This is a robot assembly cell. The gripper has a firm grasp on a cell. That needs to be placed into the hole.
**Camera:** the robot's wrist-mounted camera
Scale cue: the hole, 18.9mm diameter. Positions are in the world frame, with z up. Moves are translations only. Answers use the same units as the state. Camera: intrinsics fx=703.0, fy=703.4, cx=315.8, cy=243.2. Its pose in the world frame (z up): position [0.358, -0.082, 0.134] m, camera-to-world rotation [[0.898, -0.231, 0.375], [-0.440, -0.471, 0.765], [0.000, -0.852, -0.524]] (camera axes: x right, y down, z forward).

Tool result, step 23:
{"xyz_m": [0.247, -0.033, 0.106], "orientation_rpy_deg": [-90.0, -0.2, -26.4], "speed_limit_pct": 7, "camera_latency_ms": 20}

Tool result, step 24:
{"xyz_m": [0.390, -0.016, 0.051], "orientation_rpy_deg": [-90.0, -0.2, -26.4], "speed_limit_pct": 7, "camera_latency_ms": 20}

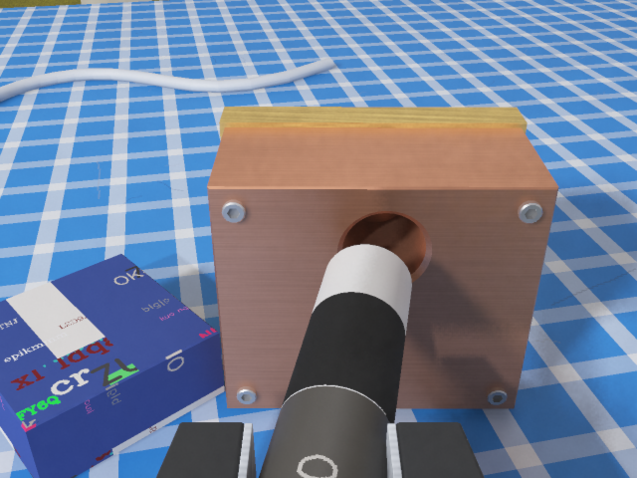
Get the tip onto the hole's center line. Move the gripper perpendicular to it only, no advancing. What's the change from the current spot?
[0.004, -0.002, 0.000]
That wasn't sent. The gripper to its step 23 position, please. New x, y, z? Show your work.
Now at [0.390, -0.016, 0.051]
Move by [-0.143, -0.017, 0.055]
x: 0.390 - 0.143 = 0.247
y: -0.016 - 0.017 = -0.033
z: 0.051 + 0.055 = 0.106
Answer: [0.247, -0.033, 0.106]
